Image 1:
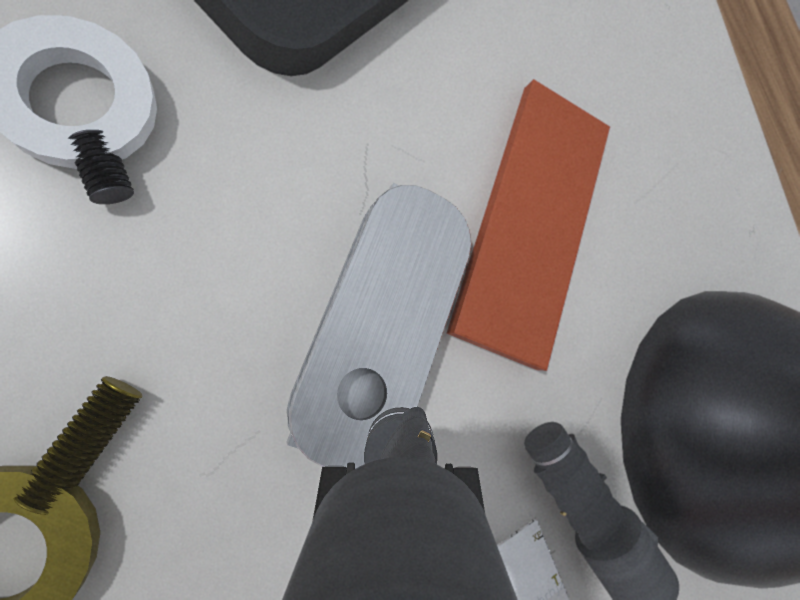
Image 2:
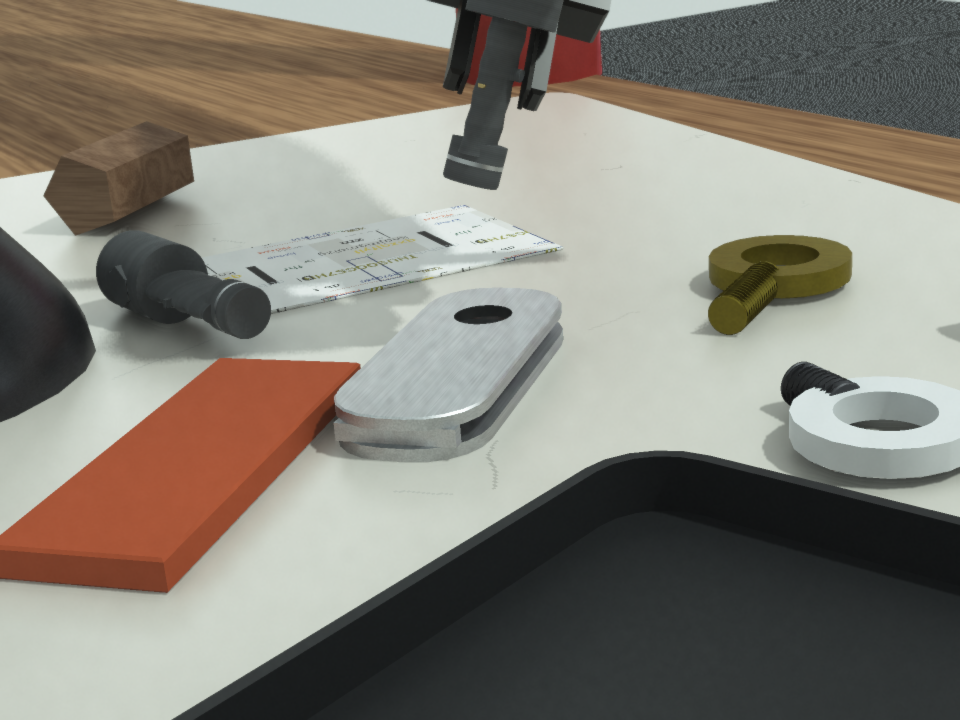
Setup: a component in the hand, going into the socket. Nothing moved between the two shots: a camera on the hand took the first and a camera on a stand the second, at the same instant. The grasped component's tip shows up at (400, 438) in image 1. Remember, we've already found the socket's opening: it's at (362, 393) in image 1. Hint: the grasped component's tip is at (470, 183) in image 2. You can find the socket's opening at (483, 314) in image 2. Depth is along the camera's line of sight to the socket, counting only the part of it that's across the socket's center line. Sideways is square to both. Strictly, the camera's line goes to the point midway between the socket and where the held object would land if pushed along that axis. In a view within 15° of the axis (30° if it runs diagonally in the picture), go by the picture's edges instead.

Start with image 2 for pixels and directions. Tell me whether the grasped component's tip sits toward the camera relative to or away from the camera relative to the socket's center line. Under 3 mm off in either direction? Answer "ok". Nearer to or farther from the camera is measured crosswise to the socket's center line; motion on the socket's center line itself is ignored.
Away
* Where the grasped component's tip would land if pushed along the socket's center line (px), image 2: (479, 306)
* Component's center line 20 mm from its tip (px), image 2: (491, 97)

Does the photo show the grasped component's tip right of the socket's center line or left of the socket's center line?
Left

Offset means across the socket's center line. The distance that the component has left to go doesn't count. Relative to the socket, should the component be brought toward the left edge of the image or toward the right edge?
It should be brought toward the right edge.
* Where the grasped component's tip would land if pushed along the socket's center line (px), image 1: (364, 417)
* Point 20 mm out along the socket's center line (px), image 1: (384, 402)

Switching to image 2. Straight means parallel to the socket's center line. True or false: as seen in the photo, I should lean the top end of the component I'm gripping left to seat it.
True
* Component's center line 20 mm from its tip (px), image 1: (400, 481)

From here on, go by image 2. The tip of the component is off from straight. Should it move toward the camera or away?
away
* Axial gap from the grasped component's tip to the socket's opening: 30.1 mm
